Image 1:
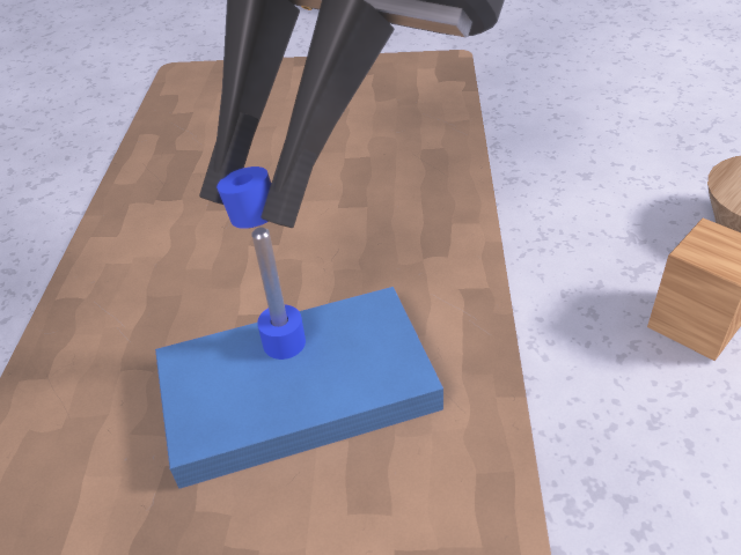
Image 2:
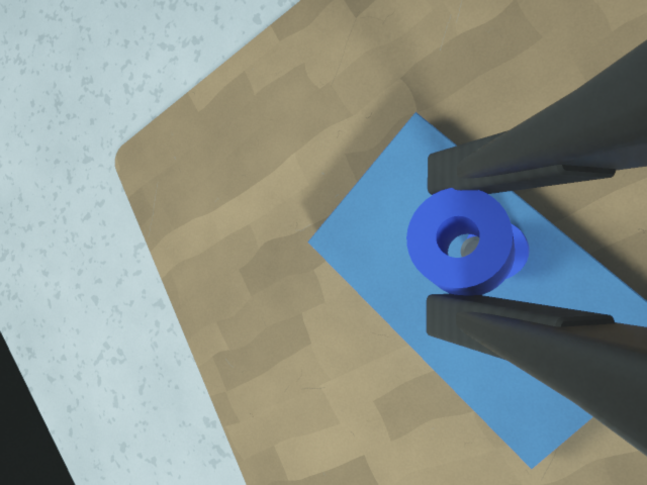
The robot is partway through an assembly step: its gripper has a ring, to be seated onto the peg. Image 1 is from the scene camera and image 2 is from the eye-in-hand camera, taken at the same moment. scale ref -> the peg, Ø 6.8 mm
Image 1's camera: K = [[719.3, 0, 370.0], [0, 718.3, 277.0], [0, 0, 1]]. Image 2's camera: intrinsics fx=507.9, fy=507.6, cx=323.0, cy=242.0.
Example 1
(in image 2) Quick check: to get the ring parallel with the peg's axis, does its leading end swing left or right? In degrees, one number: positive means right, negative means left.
+1
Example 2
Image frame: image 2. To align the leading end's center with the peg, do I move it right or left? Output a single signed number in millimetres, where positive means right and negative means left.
+1
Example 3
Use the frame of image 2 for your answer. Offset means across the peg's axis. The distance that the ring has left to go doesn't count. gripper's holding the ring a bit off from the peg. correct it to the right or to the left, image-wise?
to the right
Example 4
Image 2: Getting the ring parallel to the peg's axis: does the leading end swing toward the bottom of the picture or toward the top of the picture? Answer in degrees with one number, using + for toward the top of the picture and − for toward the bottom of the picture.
+11
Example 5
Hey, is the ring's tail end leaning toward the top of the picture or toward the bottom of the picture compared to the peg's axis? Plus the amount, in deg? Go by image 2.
11° up
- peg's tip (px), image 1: [260, 231]
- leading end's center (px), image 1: [255, 214]
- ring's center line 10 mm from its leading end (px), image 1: [246, 191]
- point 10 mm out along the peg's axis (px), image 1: [255, 210]
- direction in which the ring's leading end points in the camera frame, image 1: [0.22, 0.79, 0.58]
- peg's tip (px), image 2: [475, 251]
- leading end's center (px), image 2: [467, 252]
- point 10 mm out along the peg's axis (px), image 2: [469, 251]
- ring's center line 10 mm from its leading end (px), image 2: [461, 242]
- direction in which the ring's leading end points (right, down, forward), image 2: [0.37, 0.21, 0.91]
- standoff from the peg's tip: 9 mm
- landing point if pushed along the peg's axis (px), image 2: [472, 251]
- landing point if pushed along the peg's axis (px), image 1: [259, 232]
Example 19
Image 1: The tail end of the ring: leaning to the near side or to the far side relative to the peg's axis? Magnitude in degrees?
9° to the far side
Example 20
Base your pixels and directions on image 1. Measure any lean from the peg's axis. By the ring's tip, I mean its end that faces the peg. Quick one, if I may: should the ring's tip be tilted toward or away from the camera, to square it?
Away
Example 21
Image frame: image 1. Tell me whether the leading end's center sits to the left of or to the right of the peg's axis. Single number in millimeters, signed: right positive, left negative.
0
